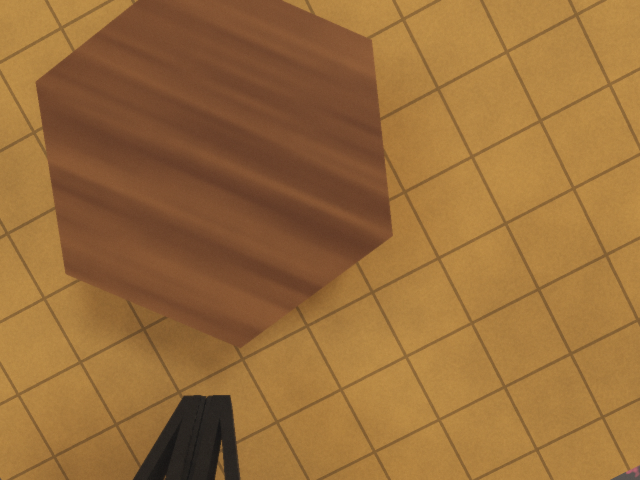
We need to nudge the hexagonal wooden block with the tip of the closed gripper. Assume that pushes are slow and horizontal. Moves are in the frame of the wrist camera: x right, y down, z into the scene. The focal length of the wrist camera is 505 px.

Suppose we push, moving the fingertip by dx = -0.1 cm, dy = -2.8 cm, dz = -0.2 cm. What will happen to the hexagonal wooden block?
It slides along with almost no turn.

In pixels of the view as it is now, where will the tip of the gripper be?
(200, 271)

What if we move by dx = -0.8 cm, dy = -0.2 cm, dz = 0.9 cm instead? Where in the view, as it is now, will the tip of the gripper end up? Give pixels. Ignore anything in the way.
(184, 379)

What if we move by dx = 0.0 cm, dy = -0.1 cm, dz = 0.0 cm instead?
(208, 399)
